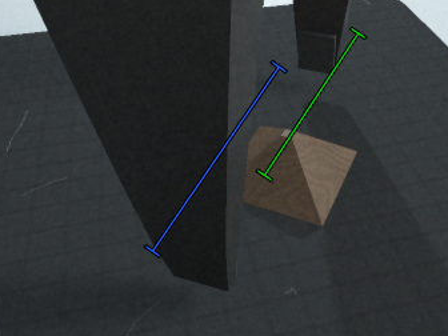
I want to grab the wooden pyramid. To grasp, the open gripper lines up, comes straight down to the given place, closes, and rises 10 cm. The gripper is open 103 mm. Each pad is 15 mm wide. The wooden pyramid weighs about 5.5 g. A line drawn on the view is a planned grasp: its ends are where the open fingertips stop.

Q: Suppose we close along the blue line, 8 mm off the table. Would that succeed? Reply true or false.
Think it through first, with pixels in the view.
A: Open fingertips: (152, 251) and (279, 66)
Way in: clear.
Between the pads: nothing. They close 3 mm short of it.
Answer: false
